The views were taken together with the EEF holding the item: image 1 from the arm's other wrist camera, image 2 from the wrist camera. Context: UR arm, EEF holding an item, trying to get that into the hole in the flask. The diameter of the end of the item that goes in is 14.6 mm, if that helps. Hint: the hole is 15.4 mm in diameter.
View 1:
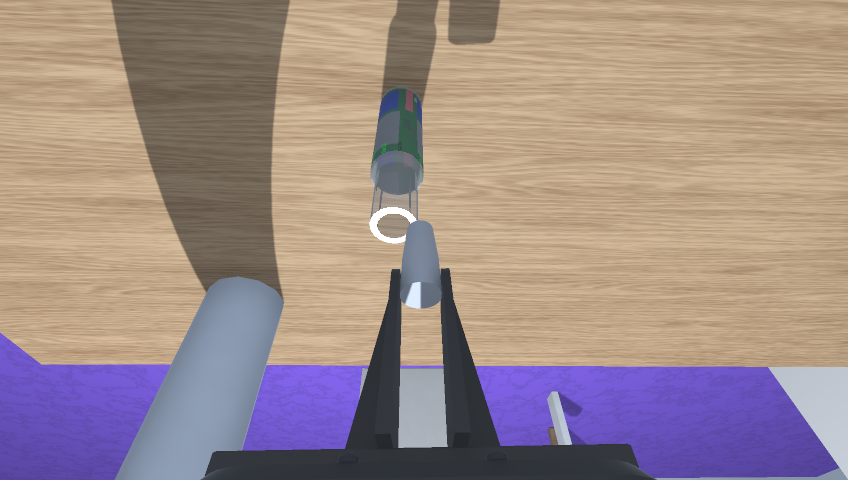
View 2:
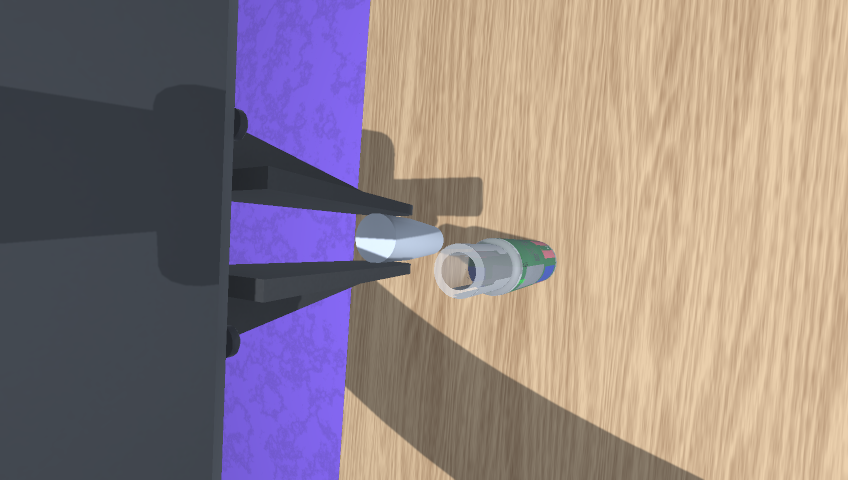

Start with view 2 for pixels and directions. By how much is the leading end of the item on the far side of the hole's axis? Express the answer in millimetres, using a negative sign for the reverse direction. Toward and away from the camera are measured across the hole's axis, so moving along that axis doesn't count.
6.1
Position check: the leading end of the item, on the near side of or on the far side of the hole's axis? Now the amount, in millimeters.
Far side, 6.1 mm
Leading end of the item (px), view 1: x=420, y=229
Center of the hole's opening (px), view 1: x=393, y=226
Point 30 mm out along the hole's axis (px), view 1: x=390, y=274
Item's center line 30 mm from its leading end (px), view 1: x=420, y=283
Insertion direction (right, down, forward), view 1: [-0.02, -0.69, 0.72]
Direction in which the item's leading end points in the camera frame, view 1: [-0.02, -0.69, 0.72]
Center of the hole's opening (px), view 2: x=458, y=271
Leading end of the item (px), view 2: x=430, y=240
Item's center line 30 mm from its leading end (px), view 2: x=385, y=238
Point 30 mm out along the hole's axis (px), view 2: x=421, y=275
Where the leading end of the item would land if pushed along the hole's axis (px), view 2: x=443, y=240
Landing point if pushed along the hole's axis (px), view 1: x=419, y=213
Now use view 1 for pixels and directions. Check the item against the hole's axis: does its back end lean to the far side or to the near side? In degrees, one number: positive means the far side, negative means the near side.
0
